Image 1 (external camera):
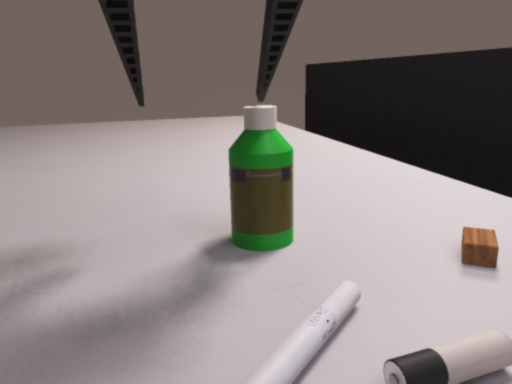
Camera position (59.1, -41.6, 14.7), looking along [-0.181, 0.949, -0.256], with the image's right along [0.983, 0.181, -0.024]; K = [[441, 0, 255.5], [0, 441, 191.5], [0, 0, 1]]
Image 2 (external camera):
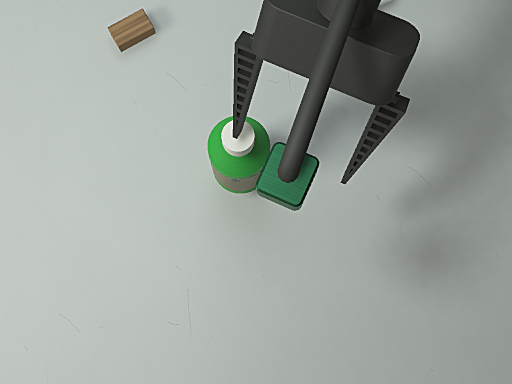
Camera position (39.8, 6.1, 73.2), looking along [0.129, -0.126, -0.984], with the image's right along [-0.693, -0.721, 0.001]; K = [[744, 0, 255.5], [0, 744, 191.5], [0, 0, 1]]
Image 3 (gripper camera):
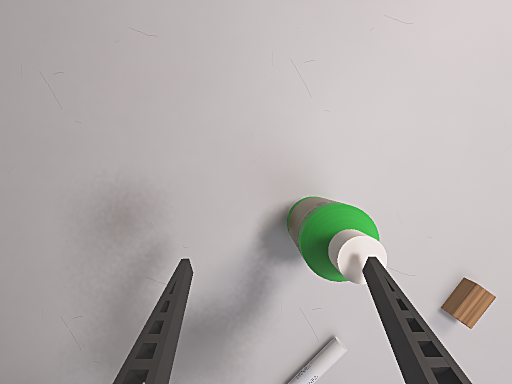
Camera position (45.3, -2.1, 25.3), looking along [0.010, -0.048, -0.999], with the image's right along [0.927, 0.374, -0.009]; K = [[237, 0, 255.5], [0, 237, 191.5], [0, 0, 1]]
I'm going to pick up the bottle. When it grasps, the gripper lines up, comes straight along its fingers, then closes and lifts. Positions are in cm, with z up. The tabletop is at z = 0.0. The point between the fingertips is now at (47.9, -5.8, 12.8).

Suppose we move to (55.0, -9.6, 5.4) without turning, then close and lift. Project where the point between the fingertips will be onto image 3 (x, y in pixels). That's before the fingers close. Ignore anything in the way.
(330, 304)

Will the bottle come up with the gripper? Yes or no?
No
